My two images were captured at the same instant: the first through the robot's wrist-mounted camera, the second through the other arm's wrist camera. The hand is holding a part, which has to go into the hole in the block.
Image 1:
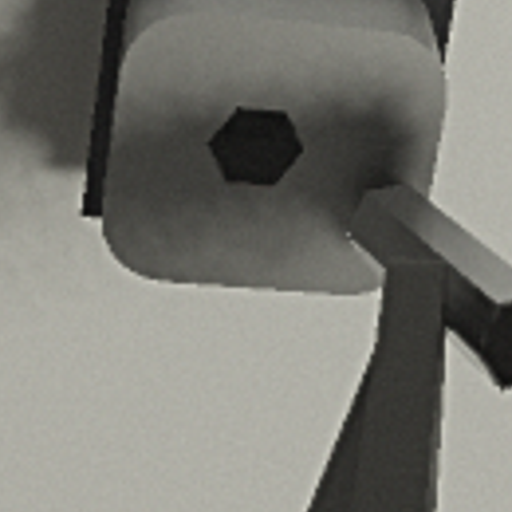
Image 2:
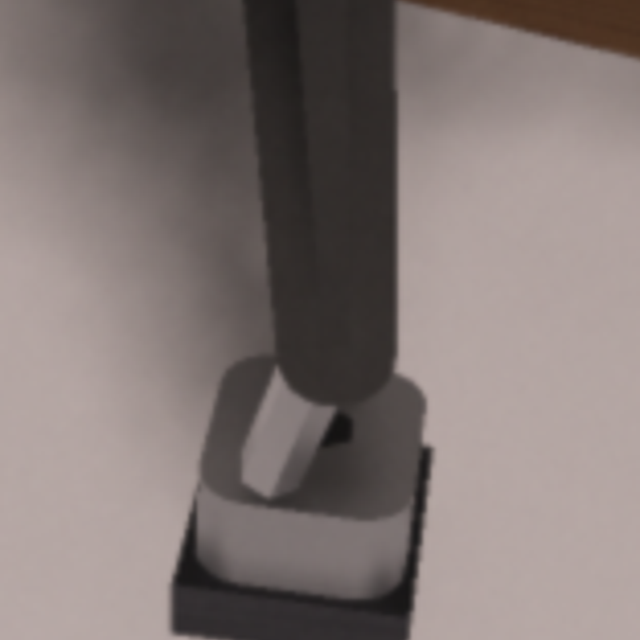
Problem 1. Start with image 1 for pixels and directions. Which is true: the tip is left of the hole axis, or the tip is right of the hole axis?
Right
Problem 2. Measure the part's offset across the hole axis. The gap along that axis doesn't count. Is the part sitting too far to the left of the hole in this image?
No
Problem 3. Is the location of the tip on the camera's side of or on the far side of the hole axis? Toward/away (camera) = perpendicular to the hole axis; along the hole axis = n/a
Far side
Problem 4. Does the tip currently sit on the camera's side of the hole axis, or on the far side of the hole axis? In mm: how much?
Far side, 8.5 mm
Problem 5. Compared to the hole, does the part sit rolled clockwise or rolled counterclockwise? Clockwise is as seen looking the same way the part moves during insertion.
Counterclockwise
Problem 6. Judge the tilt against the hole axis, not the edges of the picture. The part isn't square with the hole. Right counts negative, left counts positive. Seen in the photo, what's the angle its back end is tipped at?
-16.4°
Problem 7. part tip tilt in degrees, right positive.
-16.4
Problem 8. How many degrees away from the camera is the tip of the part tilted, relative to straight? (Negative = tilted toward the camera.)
9.2°
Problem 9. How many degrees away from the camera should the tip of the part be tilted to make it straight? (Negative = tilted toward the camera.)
-9.2°
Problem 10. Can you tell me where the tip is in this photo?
(387, 224)
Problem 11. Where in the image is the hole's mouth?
(256, 148)
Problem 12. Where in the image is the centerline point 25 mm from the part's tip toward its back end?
(492, 315)
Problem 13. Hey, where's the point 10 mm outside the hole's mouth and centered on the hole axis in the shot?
(259, 201)
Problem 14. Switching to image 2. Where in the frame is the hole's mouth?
(323, 425)
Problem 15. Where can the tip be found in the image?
(269, 471)
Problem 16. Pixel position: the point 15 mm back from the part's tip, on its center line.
(297, 407)
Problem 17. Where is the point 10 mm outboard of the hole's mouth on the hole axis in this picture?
(328, 367)
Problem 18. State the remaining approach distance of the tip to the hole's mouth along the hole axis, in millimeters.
2.4 mm
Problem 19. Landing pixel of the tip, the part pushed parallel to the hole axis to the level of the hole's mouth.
(268, 485)
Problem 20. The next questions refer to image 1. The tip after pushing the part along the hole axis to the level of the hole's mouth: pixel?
(385, 211)
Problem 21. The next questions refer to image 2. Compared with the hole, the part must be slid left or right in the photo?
Right
